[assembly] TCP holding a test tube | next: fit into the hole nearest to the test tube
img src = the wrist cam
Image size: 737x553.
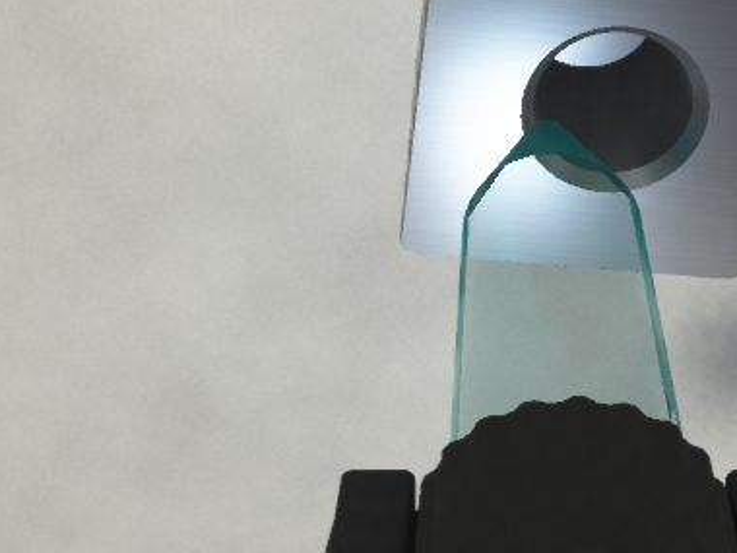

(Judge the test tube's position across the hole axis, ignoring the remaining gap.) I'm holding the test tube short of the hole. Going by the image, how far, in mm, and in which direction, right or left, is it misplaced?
10.5 mm, left
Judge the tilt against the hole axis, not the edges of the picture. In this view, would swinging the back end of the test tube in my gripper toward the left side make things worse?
Yes
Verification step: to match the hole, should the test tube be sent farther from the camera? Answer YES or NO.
NO
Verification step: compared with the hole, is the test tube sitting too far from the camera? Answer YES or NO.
YES
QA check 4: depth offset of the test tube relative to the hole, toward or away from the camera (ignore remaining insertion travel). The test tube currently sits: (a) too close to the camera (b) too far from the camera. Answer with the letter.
b
